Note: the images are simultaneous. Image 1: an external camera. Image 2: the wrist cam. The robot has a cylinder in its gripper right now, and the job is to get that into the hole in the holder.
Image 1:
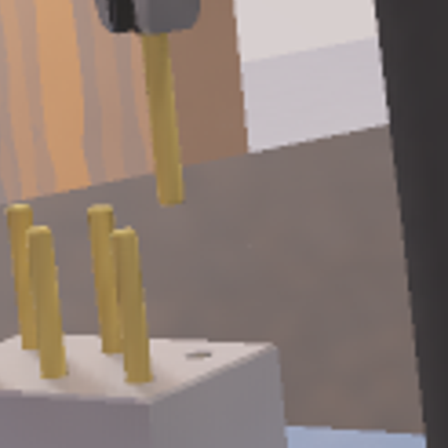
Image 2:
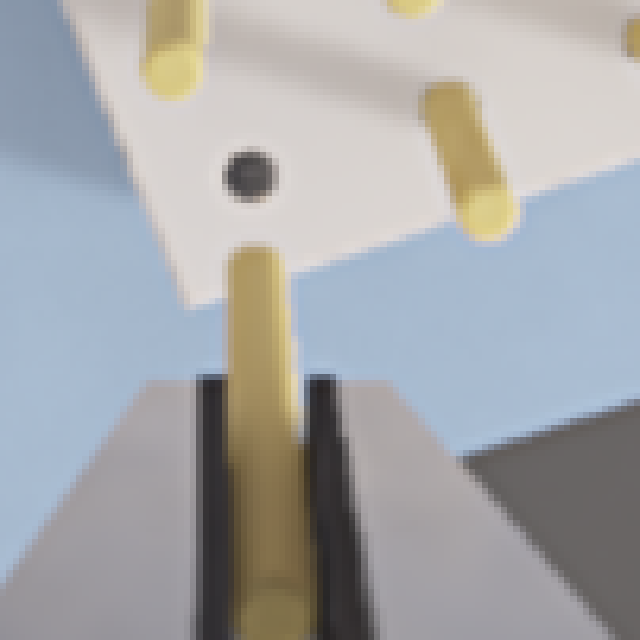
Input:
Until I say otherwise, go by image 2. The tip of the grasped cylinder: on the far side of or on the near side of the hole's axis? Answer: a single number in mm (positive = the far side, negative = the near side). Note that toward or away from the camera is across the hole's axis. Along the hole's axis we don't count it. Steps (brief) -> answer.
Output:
Image 2: tip at (255, 268), hole at (249, 177)
Image 1: tip at (171, 203), hole at (199, 355)
Let g be the gap along the axis, d the offset away from image 2's camera, and s the offset to the right in image 2
s ≈ 0.0 mm
In image 2 it looks 7.6 mm out along the axis: 0.33 g + 0.94 d = 7.6
In image 1 it looks 29.6 mm out along the axis: 0.98 g + 0.13 d + 0.17 s = 29.6
Solving: g = 30.6 mm, d = -2.6 mm
So: -2.6
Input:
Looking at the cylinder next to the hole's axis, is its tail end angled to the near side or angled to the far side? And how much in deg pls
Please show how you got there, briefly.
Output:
If it were straight, the cylinder would be seen about 22° from end-on
It's seen about 22° from end-on
Its tail end leans 22 - 22 = 0°
So: 0°
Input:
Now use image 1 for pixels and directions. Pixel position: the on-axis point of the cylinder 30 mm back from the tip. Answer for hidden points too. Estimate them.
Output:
(155, 49)
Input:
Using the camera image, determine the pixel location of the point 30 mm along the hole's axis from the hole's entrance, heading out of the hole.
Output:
(183, 204)
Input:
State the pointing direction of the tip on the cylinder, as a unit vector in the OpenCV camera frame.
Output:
[0.11, 0.97, 0.22]
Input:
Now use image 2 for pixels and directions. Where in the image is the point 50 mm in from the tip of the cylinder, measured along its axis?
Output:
(272, 581)
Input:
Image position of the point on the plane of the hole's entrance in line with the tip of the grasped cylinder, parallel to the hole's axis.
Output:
(248, 149)
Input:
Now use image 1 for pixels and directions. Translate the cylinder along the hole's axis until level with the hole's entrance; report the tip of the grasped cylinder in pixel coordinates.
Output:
(188, 358)
